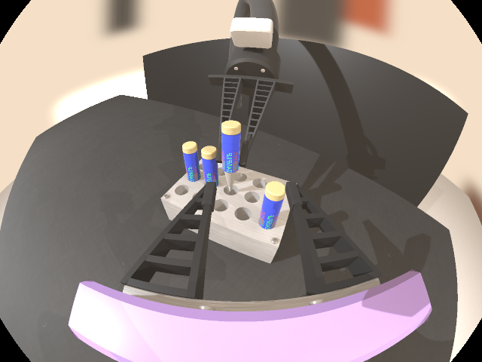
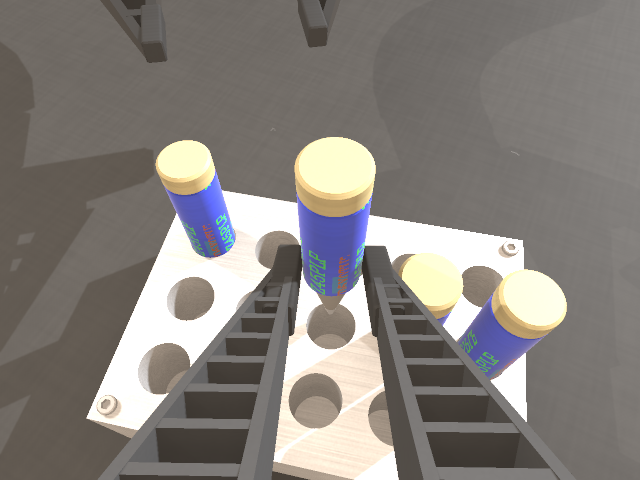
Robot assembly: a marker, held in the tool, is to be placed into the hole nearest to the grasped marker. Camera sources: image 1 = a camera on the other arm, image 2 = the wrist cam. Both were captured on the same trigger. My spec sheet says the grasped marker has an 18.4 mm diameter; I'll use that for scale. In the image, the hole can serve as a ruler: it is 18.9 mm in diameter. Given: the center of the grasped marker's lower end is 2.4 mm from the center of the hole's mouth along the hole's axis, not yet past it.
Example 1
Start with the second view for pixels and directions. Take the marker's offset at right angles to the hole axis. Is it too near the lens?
No
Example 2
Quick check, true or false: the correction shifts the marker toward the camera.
True
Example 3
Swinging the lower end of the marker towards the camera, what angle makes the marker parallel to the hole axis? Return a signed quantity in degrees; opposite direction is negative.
0
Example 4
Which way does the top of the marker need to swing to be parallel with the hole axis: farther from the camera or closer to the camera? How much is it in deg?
0°
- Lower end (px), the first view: (230, 190)
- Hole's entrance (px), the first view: (231, 189)
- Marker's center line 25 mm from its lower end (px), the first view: (230, 174)
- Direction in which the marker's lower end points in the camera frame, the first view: [-0.05, 0.76, 0.65]
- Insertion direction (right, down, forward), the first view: [-0.05, 0.76, 0.65]
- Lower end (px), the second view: (330, 312)
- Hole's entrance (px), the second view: (330, 325)
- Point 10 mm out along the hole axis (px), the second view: (331, 315)
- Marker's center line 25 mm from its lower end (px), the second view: (331, 283)
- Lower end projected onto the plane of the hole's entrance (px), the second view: (330, 314)
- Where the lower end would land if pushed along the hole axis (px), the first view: (230, 192)
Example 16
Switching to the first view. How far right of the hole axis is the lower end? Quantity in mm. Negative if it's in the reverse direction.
-0.8
